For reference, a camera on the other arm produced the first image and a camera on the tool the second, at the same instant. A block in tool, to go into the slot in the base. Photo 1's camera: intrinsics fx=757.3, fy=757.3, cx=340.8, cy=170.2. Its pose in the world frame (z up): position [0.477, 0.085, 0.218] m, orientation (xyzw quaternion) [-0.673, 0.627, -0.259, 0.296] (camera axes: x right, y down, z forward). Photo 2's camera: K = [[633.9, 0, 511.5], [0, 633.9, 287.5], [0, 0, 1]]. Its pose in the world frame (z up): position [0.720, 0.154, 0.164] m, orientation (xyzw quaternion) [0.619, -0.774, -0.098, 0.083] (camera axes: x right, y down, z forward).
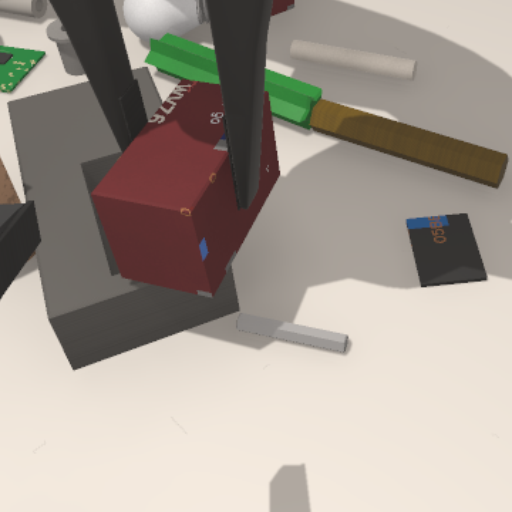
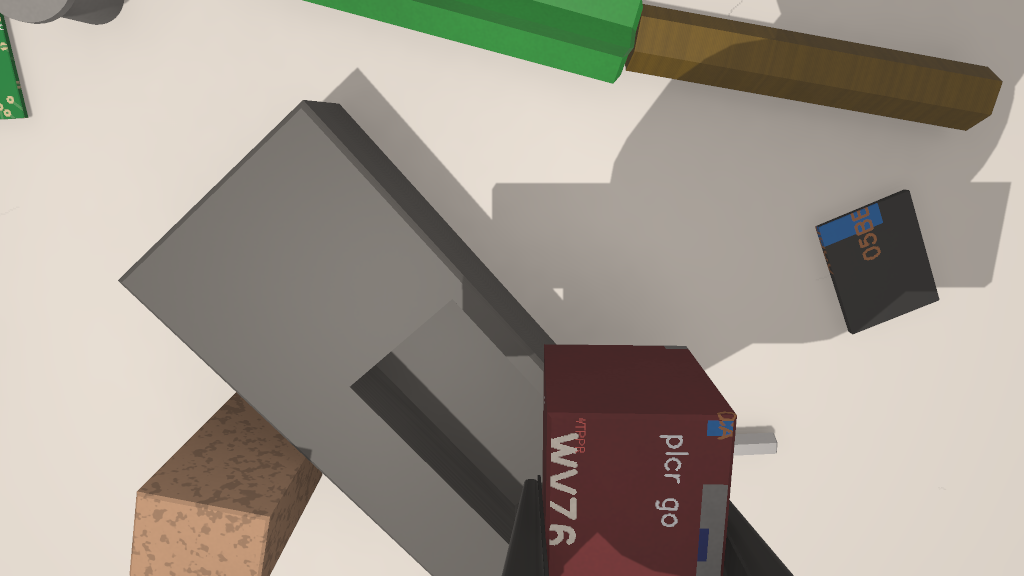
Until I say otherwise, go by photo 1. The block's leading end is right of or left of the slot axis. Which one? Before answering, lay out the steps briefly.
Leading end at [206, 224], slot at [140, 201]
Gap along the axis ≈ 3.4 mm
Pushed straight in, it lands at [208, 231]
Its miss has a component of 58.3 px right
Scale that way ≈ 3.01 px/mm
Offset = 58.3 / 3.01 = 19.4 mm
Answer: right
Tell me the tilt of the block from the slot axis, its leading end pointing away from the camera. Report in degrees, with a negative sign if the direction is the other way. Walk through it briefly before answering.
Leading end at [206, 224]
30 mm back along its center line: [189, 155]
If it were straight, that would be at [192, 157]
The difference has a component of 3.0 px away from the camera
At about 2.18 px/mm, that's 3.0 / 2.18 = 1.4 mm
Its back end leans asin(1.4 / 30) = 3° that way, so its leading end points towards the camera
Answer: -3
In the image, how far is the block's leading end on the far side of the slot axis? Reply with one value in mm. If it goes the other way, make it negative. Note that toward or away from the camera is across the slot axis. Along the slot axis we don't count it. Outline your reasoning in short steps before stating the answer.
Photo 1: leading end at [206, 224], slot at [140, 201]
Photo 2: leading end at [609, 462], slot at [485, 432]
Let g be the gap along the axis, d the offset away from photo 1's camera, and s the offset to the right in photo 1
s ≈ 19.4 mm
In photo 1 it looks -13.2 mm out along the axis: 0.72 g + 0.69 d - 0.03 s = -13.2
In photo 2 it looks 5.0 mm out along the axis: 0.46 g - 0.67 d - 0.58 s = 5.0
Solving: g = 3.5 mm, d = -21.9 mm
Answer: -21.9
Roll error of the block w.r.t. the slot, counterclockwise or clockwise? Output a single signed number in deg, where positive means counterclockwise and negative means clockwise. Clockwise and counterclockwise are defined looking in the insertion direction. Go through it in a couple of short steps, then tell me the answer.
Across its leading end, its midline runs from [166, 216] to [247, 232]
Matched to the slot, that would run from [163, 238] to [248, 210]
So it's rolled about 41° clockwise
Answer: -41
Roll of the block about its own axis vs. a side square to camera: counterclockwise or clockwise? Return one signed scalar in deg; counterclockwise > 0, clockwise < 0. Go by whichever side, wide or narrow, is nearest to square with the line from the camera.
-34
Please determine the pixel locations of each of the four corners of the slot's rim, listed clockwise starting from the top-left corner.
[80, 163], [164, 139], [207, 244], [111, 276]
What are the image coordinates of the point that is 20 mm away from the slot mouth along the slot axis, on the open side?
[127, 159]
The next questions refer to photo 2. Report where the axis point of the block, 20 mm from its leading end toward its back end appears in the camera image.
[621, 512]
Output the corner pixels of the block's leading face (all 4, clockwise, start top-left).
[547, 346], [682, 347], [667, 569], [544, 566]
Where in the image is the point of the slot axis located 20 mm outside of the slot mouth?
[482, 479]
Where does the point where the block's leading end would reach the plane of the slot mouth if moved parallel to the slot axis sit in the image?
[607, 454]
